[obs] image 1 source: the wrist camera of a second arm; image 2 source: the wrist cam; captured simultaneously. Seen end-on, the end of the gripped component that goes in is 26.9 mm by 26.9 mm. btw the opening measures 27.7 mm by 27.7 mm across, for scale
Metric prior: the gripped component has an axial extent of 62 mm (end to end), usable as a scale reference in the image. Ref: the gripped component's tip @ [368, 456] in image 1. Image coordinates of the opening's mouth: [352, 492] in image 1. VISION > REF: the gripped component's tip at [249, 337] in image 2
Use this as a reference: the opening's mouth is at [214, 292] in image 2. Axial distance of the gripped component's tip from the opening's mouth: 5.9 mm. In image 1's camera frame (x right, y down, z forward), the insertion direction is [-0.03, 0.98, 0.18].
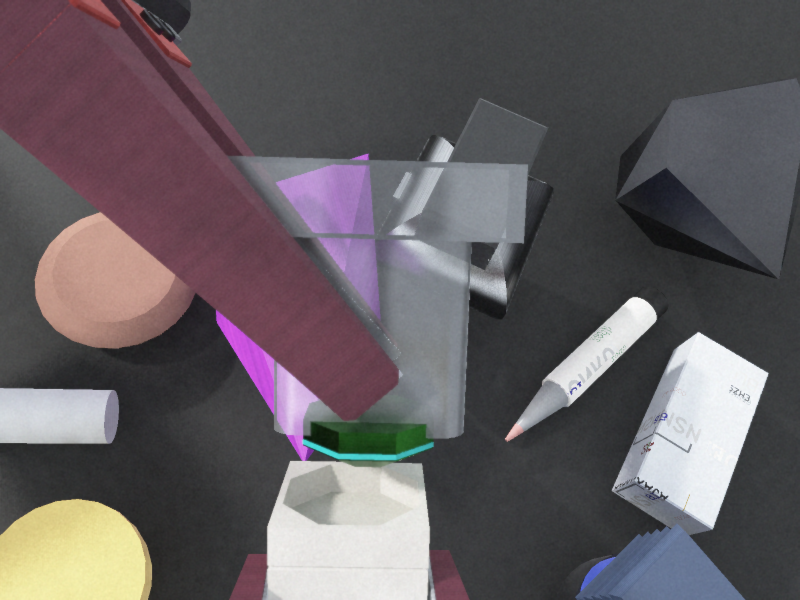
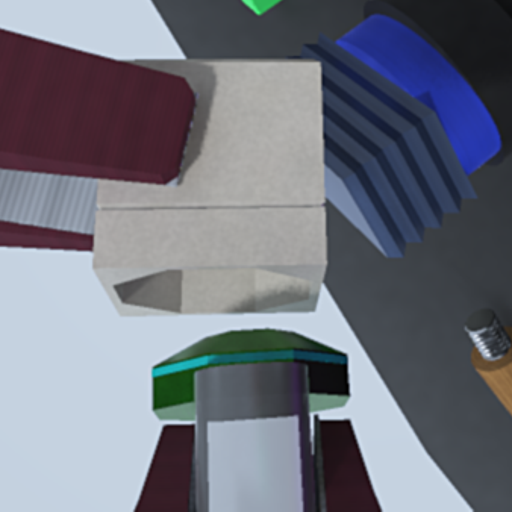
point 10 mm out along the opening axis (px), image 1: [353, 447]
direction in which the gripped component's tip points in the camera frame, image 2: [-0.08, -0.90, 0.42]
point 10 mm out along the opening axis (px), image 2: [213, 363]

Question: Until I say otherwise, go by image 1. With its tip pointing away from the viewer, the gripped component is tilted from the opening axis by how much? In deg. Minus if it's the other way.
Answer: -2
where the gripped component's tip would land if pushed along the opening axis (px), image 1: [368, 481]
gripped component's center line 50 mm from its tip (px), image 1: [373, 222]
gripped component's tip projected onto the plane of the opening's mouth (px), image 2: [249, 296]

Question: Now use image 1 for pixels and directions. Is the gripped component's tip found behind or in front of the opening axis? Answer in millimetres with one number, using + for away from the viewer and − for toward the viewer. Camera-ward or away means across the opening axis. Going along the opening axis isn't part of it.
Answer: 4.9

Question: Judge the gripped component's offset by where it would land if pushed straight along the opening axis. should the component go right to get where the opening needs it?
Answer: no

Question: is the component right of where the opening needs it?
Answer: yes

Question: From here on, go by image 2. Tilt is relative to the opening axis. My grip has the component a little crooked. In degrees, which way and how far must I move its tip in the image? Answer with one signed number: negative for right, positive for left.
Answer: -2°

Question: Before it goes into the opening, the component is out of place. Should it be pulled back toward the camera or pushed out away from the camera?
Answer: Pulled back

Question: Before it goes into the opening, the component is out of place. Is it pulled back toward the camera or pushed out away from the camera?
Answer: Pushed out

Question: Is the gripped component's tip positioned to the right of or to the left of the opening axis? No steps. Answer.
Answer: right
